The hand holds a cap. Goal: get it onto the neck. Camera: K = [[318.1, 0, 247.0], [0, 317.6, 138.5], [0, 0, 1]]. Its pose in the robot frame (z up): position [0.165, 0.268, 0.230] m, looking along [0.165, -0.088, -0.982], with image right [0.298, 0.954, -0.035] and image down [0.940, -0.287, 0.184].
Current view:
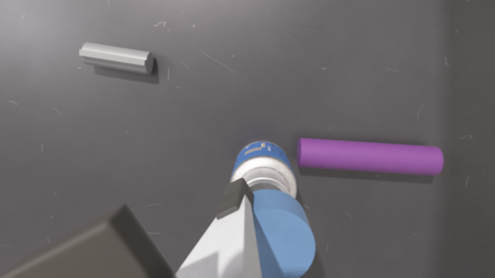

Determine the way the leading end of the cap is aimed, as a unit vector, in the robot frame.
[-0.09, -0.01, -1.00]

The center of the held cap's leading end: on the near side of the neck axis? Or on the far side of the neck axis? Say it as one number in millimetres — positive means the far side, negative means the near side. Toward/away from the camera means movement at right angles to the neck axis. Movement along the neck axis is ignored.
-0.5

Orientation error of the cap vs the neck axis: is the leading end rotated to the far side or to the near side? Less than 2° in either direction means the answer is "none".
Near side

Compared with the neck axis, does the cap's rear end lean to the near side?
No

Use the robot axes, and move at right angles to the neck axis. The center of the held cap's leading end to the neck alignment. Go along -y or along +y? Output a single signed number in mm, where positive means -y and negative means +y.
1.4

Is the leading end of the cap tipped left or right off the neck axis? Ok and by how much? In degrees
2° left
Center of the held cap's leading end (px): (267, 225)
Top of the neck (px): (263, 204)
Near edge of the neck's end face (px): (262, 179)
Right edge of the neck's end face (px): (290, 203)
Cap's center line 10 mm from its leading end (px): (268, 238)
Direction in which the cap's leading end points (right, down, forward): [0.00, -0.26, 0.97]
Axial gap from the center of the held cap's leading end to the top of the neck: 25.7 mm
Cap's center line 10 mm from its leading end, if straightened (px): (267, 236)
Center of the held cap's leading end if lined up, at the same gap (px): (264, 226)
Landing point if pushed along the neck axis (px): (266, 203)
